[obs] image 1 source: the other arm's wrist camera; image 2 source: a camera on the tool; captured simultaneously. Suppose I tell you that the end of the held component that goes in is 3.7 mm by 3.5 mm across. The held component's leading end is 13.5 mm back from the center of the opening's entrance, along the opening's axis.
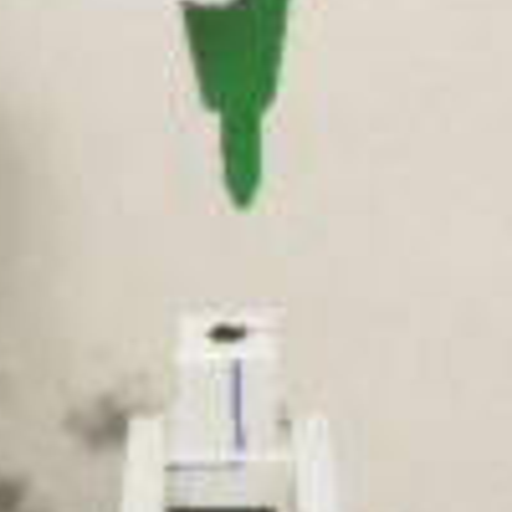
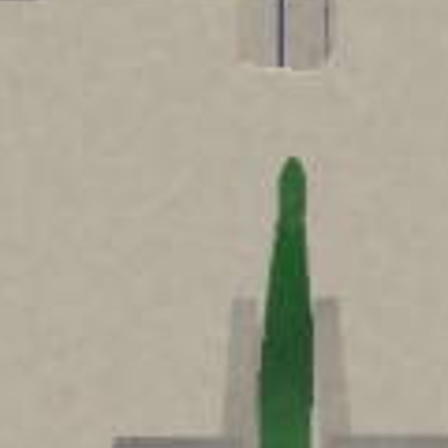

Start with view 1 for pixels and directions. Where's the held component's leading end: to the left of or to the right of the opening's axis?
Right

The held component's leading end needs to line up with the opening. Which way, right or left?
Left

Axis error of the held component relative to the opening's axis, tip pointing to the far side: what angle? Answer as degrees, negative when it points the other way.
2

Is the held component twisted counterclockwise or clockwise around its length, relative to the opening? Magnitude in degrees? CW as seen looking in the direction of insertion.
Can't tell exactly from this view: somewhere between 40° clockwise and 8° clockwise. I'd look again from closer, or from another side.

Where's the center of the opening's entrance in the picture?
(227, 333)

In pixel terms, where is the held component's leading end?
(242, 206)

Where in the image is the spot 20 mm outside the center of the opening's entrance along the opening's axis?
(224, 141)

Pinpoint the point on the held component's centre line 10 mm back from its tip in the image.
(239, 105)

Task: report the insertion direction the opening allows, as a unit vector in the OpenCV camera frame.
[0.02, 0.85, 0.53]

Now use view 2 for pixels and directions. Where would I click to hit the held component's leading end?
(293, 158)

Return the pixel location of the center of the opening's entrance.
(287, 60)

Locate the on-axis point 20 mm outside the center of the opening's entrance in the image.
(288, 208)

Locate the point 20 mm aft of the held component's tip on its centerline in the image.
(288, 293)

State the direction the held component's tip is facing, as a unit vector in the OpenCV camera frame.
[0.02, -0.87, -0.49]

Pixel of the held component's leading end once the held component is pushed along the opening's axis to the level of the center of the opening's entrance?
(292, 57)

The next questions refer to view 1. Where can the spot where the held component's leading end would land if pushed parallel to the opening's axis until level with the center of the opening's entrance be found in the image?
(243, 333)

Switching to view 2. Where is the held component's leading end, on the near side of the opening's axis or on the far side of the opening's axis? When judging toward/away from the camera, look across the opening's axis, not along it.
Far side

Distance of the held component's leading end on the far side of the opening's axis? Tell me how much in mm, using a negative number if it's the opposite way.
1.5
